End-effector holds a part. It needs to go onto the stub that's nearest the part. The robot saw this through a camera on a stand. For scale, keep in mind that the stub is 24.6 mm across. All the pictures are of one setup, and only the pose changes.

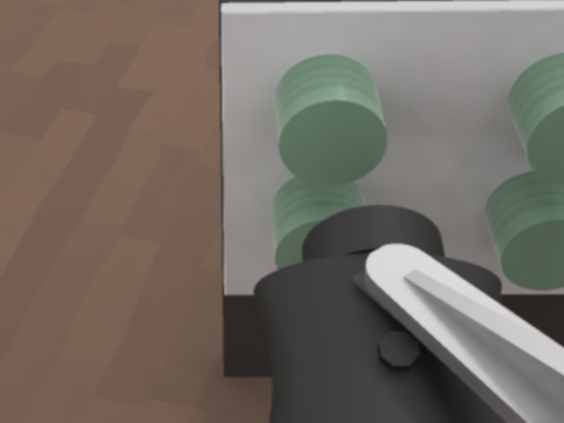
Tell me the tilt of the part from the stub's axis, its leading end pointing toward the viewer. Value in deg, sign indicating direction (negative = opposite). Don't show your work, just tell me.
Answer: 10

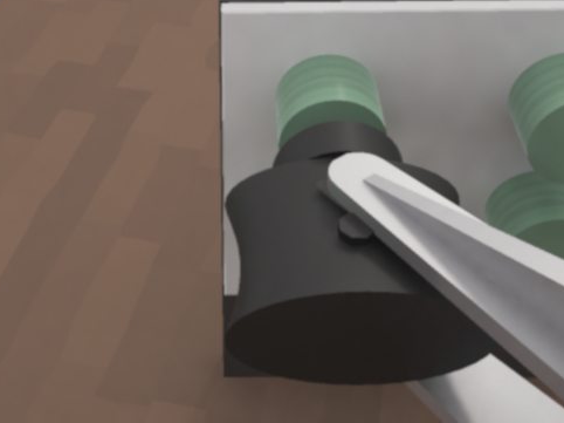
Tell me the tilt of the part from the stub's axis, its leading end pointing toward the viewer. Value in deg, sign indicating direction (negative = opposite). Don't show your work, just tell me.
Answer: 0
